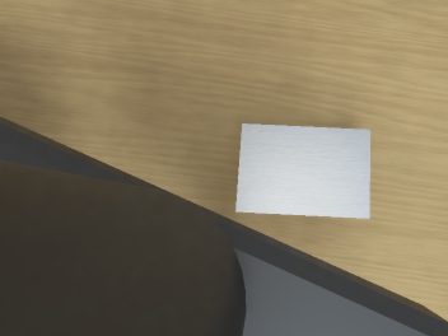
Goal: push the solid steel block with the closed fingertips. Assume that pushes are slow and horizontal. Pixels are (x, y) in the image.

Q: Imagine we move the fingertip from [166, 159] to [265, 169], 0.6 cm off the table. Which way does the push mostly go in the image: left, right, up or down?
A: right

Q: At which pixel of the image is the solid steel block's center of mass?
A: [303, 172]

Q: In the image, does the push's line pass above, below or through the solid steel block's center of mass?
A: Through it

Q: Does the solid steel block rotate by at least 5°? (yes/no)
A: no
